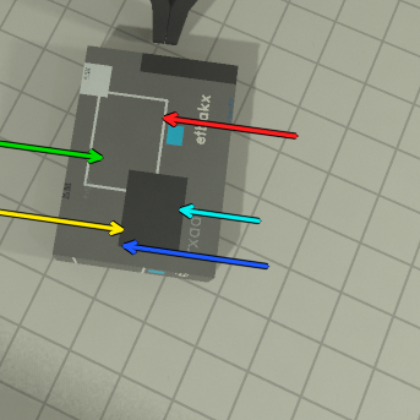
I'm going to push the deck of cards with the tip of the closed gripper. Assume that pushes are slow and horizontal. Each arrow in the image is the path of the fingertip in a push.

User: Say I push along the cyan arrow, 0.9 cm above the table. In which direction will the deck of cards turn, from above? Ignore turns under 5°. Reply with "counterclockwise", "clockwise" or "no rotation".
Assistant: clockwise
